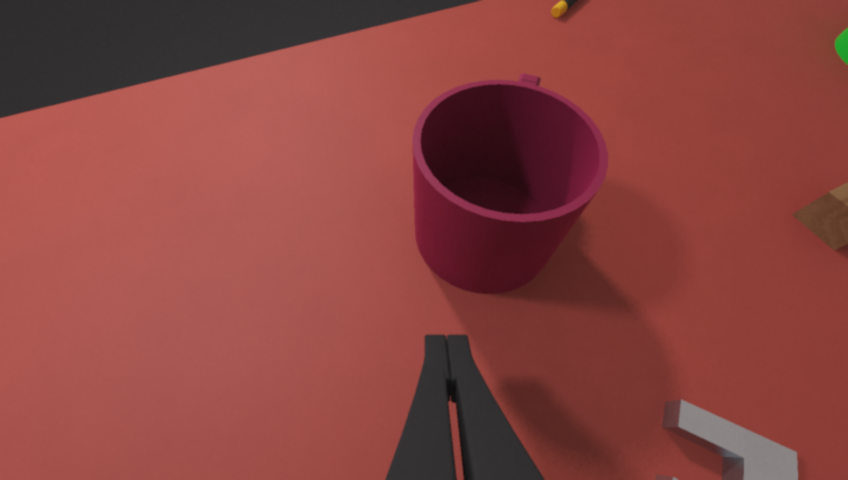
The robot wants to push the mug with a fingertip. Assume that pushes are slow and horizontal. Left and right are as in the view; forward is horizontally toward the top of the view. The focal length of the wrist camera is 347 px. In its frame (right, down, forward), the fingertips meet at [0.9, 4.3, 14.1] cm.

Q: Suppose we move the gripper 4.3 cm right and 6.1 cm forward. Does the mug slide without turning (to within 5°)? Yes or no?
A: No

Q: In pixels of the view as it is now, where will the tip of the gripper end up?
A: [528, 218]

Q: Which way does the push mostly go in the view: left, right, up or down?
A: up

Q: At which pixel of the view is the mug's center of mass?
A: [493, 193]

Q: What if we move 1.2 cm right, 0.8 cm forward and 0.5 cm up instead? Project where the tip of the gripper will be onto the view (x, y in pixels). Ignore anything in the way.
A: [476, 322]

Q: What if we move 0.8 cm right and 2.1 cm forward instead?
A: [463, 297]

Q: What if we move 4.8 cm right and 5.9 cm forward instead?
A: [539, 222]

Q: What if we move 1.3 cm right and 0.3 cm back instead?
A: [477, 352]

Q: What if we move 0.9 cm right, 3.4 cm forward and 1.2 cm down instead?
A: [461, 279]

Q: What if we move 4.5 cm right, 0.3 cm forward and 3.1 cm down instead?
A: [534, 354]

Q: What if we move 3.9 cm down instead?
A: [441, 363]
